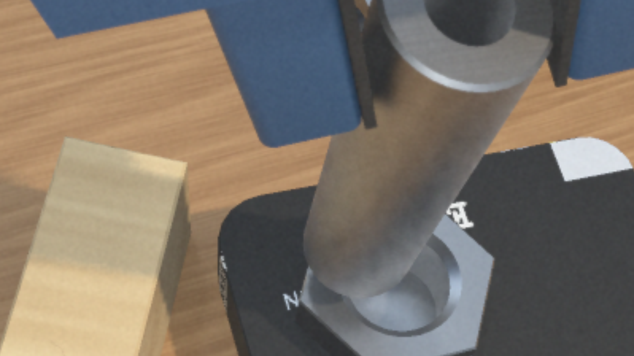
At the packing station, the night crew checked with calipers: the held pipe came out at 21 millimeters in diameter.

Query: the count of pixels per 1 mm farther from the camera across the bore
4.5
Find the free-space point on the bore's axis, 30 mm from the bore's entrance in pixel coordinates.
[427, 210]
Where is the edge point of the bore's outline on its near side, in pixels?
[385, 324]
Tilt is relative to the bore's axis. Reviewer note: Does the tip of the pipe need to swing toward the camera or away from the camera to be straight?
The tip needs to swing 7° toward the camera.
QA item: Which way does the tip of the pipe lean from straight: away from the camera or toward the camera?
The tip leans 7° away from the camera.
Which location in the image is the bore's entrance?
[400, 278]
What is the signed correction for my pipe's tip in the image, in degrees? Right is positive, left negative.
3°
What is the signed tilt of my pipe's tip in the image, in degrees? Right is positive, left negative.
-3°
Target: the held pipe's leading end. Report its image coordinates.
[358, 245]
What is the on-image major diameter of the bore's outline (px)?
106
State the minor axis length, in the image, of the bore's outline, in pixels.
94
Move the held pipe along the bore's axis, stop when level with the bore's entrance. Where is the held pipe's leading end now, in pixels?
[352, 267]
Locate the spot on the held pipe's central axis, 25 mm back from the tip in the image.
[379, 199]
